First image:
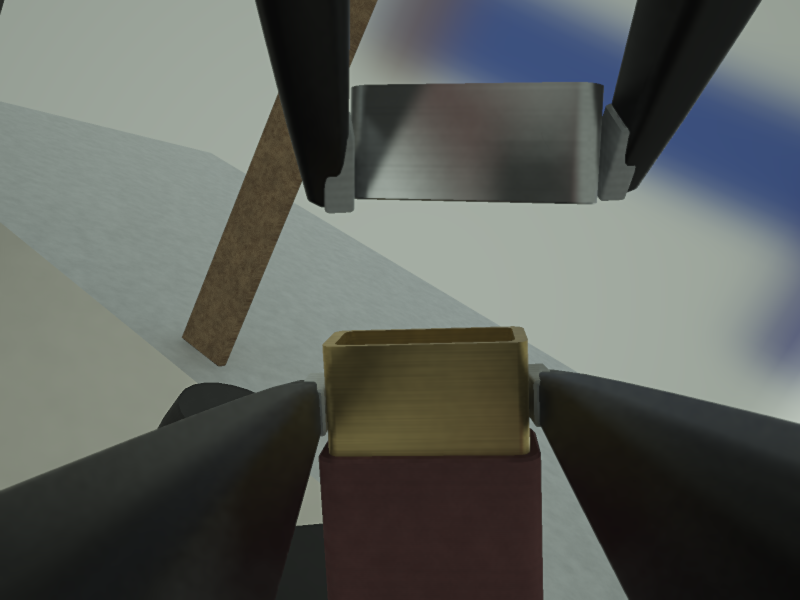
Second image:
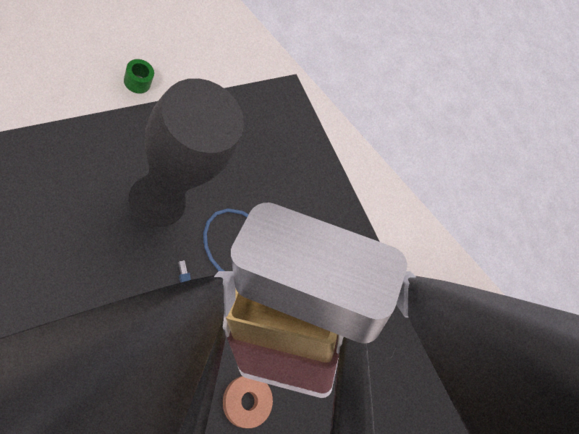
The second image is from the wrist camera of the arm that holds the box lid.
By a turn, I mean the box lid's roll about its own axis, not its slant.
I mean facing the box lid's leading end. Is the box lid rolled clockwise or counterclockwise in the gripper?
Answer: Counterclockwise
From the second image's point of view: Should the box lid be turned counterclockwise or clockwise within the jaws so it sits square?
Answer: Counterclockwise
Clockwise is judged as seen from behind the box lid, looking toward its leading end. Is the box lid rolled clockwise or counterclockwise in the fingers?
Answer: Clockwise
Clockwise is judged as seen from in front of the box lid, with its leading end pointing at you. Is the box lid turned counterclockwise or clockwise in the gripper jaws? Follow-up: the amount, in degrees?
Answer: Counterclockwise, 21 degrees
